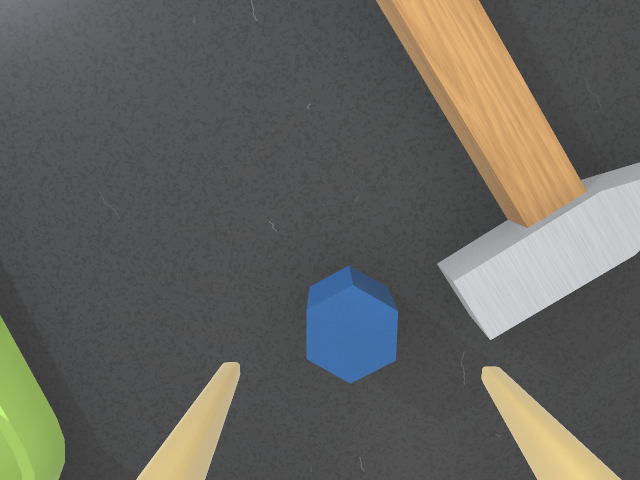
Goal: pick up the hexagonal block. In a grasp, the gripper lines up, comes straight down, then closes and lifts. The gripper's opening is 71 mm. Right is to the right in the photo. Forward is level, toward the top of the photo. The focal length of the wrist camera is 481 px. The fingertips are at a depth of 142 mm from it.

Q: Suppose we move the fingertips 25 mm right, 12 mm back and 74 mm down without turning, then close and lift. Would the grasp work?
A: No.

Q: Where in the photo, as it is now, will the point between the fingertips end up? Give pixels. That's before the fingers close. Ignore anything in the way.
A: (404, 320)

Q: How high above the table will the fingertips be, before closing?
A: 17 mm

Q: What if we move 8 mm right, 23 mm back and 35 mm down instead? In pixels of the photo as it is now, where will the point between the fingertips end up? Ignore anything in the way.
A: (374, 385)

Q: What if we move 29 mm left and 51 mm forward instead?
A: (256, 198)
